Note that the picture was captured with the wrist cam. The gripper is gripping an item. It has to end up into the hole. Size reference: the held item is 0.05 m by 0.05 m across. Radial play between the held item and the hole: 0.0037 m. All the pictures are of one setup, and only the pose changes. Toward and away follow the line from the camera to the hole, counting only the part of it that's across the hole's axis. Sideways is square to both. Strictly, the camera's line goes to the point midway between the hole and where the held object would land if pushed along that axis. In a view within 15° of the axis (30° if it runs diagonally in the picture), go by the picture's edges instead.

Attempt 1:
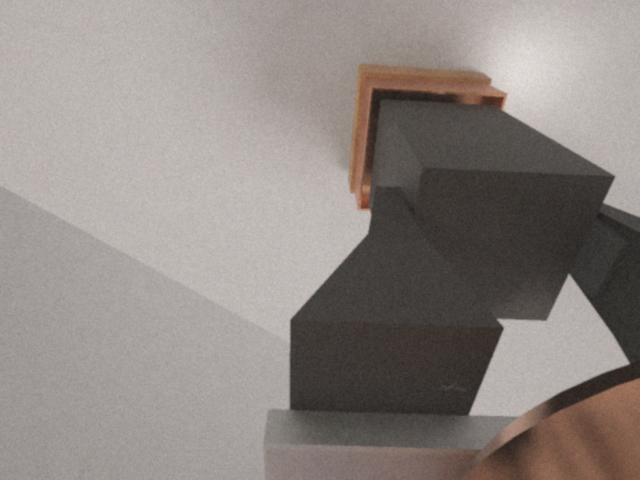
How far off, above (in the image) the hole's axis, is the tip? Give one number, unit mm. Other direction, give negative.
0.0

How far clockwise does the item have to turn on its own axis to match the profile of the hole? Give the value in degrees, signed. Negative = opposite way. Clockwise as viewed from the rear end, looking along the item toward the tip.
0
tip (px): (426, 157)
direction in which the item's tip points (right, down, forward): [0.00, -0.53, 0.85]

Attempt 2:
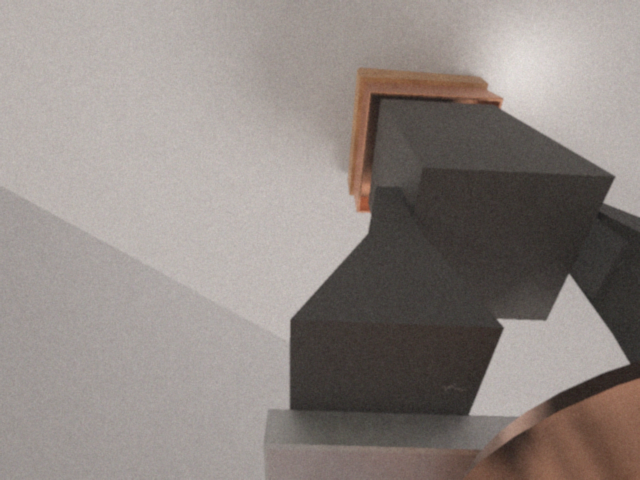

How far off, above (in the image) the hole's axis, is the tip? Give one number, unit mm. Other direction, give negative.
2.6

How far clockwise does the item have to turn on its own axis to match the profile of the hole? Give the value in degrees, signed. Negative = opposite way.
0
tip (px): (426, 157)
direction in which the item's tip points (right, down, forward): [0.00, -0.53, 0.85]

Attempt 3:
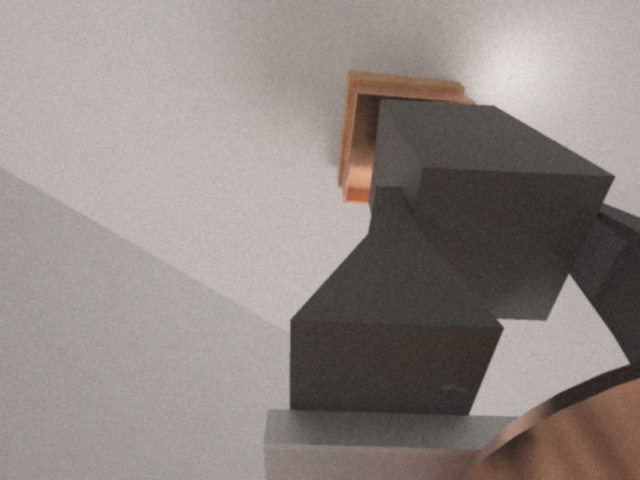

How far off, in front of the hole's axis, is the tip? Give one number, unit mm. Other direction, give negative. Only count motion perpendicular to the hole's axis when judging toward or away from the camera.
2.8

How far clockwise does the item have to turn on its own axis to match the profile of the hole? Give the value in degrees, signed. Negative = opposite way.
2
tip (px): (426, 157)
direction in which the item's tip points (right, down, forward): [0.00, -0.53, 0.85]

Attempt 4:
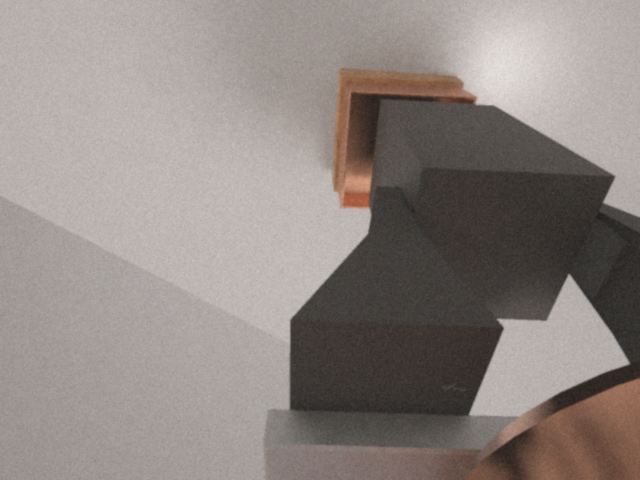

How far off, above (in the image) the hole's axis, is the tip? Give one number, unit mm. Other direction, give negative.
3.6

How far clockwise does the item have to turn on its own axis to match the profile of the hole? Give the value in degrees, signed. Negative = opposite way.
0
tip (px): (426, 157)
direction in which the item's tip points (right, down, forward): [0.00, -0.53, 0.85]

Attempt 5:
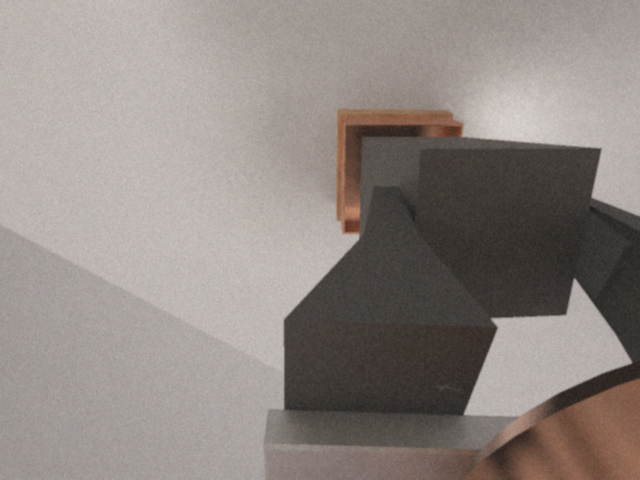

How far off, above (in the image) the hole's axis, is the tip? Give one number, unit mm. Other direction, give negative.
0.6

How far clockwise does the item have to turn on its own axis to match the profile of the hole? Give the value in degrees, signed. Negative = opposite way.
0
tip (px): (411, 190)
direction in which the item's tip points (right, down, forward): [-0.09, -0.30, 0.95]

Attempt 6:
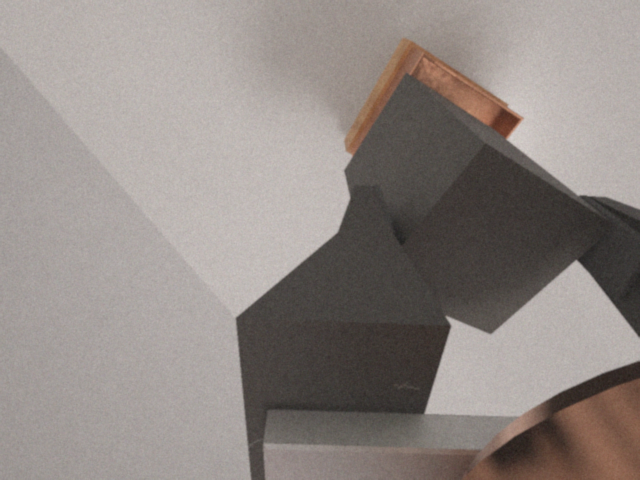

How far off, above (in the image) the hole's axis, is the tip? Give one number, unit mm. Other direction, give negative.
0.6

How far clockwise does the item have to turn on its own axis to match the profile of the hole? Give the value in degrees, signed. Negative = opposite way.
-1
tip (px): (417, 150)
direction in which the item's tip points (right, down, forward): [-0.05, -0.57, 0.82]

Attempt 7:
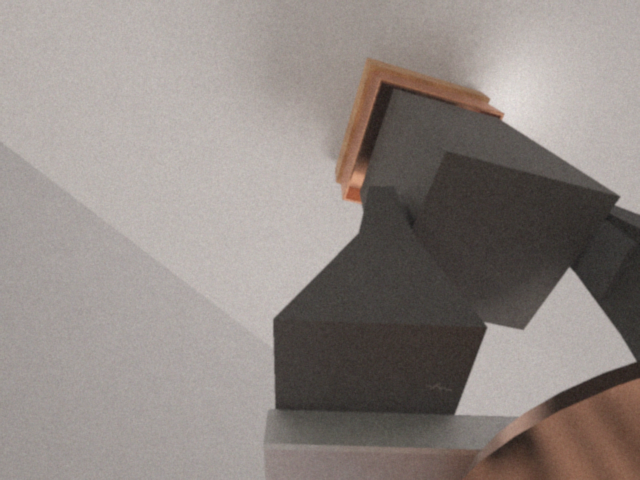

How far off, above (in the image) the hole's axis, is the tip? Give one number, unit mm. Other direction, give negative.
2.3

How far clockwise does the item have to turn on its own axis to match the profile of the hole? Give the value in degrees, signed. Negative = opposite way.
0
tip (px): (425, 157)
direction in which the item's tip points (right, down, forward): [0.00, -0.53, 0.85]
